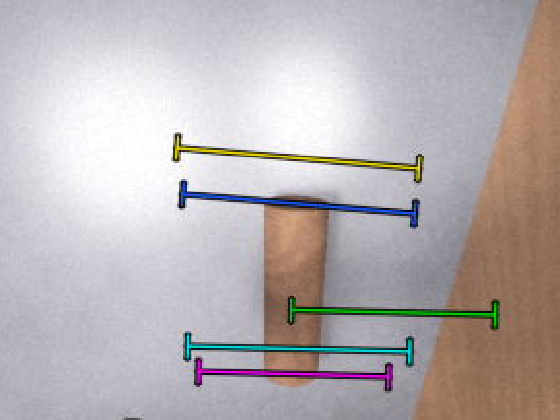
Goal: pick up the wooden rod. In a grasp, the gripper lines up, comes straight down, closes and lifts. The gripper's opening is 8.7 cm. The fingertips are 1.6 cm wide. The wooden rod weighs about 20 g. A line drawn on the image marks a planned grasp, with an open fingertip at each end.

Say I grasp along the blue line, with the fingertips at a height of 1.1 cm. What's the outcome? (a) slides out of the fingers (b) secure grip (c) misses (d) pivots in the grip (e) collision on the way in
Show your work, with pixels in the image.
Open fingertips: (182, 194) and (414, 213)
Way in: clear.
The fingers overlap it by 1.3 cm from their tips.
Width at the pads: 2.3 cm
Once gripped, the pads press on it head-on.
Weight: about 20 g
Center of mass: (293, 295), 3.4 cm horizontally from the middle of where it's gripped
The pads can hold that.
Answer: b
